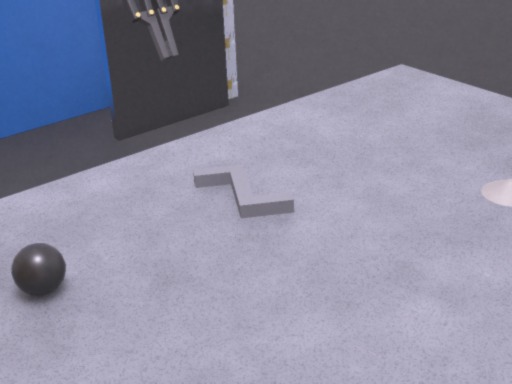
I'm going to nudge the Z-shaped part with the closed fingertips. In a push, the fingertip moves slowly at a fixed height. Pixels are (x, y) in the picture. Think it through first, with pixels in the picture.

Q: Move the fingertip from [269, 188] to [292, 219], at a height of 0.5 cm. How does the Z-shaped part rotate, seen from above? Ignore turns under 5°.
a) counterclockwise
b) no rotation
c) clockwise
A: Center of mass: [241, 190]
Looking along the push, its line passes 2.8 cm left of the center of mass.
Pushing on the left turns it clockwise.
Answer: c
